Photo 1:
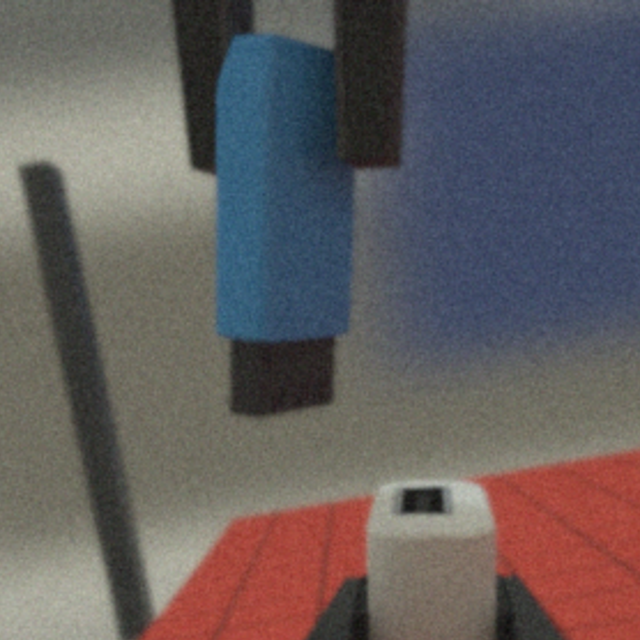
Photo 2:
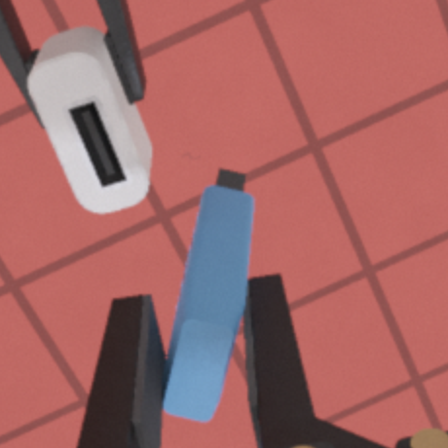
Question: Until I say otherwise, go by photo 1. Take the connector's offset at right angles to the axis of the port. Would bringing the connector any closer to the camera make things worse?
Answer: No
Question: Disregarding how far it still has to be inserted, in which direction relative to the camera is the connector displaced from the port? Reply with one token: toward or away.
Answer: away
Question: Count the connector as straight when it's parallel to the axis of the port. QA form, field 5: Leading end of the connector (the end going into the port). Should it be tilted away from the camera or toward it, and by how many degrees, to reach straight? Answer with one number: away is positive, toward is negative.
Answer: -4°
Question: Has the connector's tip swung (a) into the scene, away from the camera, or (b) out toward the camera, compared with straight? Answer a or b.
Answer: a
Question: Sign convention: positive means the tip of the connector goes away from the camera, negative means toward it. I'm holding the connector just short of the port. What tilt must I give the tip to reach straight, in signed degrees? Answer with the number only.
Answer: -4
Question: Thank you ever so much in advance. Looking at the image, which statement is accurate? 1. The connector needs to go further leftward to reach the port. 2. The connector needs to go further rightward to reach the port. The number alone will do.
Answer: 2
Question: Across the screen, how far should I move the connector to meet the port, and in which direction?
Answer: 19 mm to the right
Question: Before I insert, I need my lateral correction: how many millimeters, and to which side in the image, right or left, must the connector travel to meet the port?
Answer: 19 mm, right
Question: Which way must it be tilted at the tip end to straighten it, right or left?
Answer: right
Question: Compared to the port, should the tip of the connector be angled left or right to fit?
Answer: Right.
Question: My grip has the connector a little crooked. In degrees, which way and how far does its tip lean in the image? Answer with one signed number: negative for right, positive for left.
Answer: 4°
